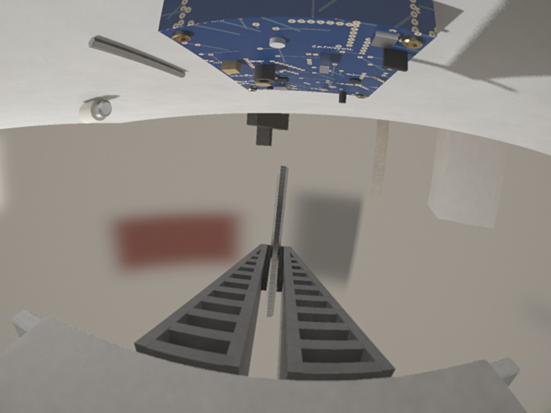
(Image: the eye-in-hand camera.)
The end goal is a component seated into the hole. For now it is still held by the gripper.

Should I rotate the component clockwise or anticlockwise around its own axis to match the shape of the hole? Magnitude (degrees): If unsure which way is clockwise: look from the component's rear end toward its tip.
Hard to tell from this view: somewhere between 19° clockwise and 25° anticlockwise. I'd look again from closer, or from another side.
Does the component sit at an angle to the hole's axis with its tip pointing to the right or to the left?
Right
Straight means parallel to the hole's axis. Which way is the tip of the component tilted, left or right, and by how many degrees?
Right, 2 degrees
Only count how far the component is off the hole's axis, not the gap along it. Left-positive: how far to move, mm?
10.9 mm
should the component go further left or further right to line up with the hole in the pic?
further left
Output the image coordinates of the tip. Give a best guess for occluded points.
(283, 166)
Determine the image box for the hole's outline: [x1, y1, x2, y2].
[258, 79, 270, 82]
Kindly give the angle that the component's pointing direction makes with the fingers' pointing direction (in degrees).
90°
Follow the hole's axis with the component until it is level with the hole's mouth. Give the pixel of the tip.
(289, 82)
